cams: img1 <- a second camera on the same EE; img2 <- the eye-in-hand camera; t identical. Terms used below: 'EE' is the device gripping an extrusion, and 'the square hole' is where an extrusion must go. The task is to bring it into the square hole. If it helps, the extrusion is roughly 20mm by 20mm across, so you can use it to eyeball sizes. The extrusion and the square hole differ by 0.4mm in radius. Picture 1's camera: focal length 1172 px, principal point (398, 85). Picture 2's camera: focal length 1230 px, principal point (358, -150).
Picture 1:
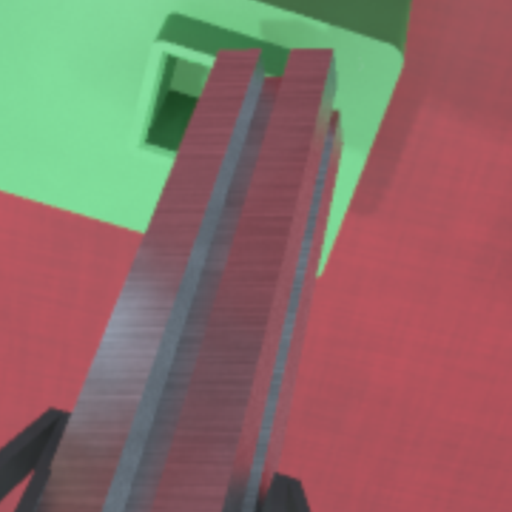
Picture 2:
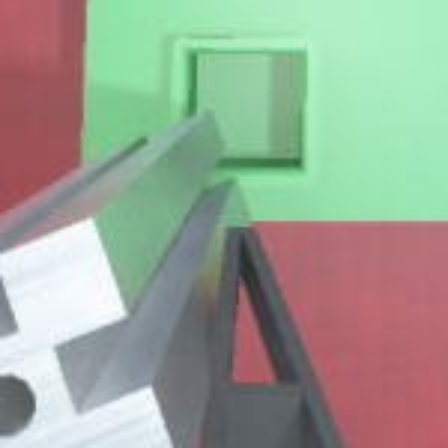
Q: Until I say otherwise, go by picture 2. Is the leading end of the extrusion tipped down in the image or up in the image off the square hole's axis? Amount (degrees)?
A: 0.2° down
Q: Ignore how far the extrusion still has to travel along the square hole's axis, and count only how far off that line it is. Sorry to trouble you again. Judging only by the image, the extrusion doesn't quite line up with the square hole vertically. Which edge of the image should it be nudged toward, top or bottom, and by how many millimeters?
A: Top, 12.3 mm
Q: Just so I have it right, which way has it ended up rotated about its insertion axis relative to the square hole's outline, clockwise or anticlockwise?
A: Anticlockwise
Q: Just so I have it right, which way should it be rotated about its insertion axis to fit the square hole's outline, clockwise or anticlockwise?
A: Clockwise
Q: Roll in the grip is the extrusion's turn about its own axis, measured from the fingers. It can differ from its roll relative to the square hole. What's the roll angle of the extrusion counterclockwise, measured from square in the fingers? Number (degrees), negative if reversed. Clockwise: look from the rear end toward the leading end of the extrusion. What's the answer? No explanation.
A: 22.3
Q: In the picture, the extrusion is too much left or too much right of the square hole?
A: Too much left
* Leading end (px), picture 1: (282, 97)
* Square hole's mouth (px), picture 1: (209, 119)
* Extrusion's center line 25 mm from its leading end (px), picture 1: (257, 183)
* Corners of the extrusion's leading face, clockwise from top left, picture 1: (219, 49), (334, 48), (343, 144), (234, 144)
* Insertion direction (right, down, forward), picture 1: [0.08, -0.53, 0.84]
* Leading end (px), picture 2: (178, 183)
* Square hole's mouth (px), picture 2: (244, 111)
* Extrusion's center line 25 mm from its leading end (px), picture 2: (163, 202)
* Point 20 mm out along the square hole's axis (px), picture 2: (240, 119)
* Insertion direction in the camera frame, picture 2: [-0.05, 0.14, 0.99]
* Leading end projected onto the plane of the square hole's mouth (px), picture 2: (180, 180)
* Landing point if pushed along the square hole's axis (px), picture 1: (286, 85)
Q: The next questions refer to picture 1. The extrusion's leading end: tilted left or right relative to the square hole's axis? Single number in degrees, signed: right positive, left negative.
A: -0.1
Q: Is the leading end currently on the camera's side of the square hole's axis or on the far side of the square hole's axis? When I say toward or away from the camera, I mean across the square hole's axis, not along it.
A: Camera's side
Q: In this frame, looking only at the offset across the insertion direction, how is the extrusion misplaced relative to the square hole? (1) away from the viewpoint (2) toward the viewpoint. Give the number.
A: 2
